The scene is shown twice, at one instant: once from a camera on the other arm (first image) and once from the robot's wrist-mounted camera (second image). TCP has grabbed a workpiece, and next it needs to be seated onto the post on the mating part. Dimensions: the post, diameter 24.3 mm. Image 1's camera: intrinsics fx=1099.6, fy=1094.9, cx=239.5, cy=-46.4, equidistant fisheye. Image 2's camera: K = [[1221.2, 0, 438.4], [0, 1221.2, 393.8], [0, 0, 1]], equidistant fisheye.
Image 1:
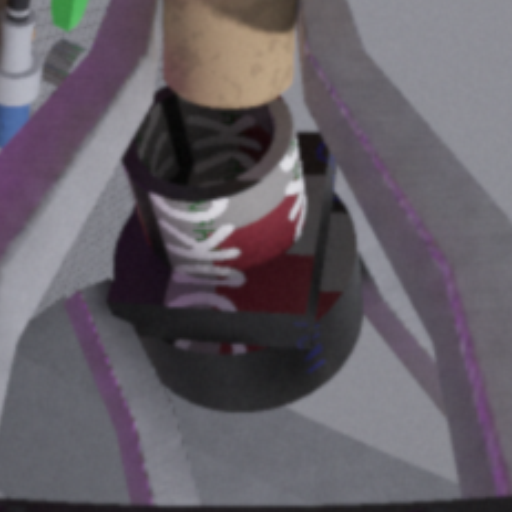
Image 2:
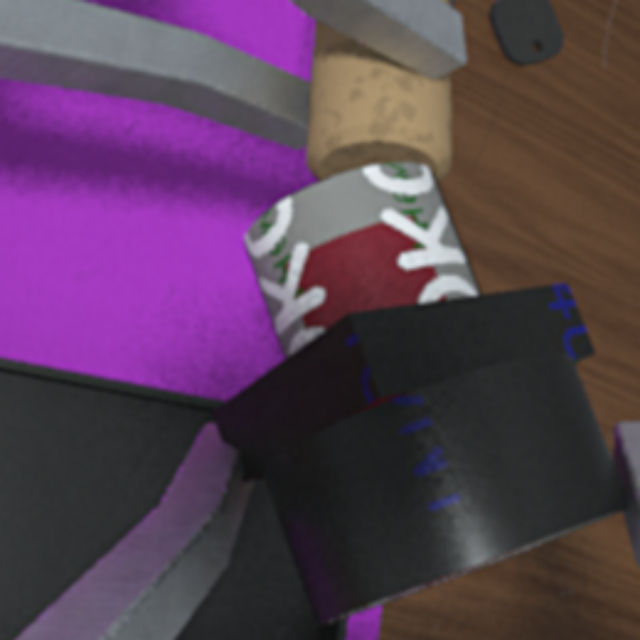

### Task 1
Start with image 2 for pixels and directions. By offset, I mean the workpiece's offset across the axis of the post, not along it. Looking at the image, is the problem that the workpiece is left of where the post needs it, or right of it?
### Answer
It's left of it.
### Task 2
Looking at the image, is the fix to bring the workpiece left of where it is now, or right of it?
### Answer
The fix is to bring it right.
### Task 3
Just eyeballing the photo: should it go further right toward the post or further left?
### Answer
It should go further right.
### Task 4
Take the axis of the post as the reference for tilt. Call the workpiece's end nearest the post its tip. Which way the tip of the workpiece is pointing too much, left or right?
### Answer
It points too much to the left.
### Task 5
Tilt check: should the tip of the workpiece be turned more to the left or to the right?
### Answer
right
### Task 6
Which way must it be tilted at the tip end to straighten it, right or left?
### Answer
right
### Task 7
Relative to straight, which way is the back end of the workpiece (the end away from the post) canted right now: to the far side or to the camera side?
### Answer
Far side
